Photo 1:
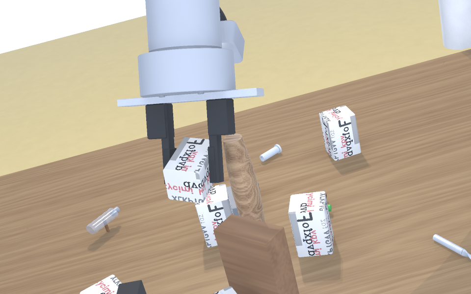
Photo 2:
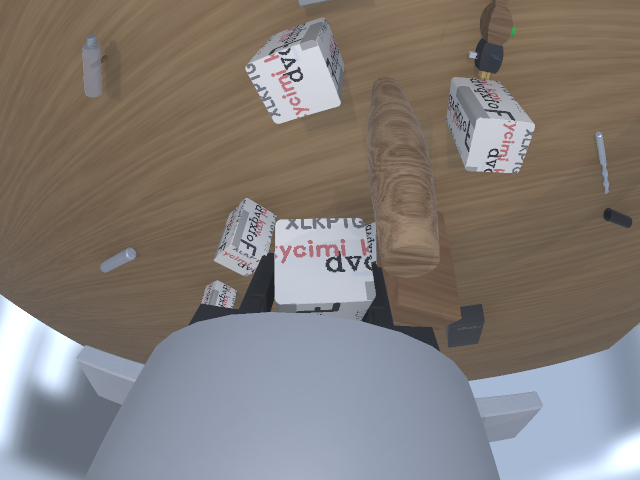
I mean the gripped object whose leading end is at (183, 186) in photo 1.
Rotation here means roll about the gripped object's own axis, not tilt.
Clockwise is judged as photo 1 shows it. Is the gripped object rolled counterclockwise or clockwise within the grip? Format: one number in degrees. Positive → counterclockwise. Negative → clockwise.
-9
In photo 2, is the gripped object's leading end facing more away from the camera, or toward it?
Away
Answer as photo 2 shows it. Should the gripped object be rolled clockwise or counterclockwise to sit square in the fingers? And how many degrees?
Clockwise, 9°
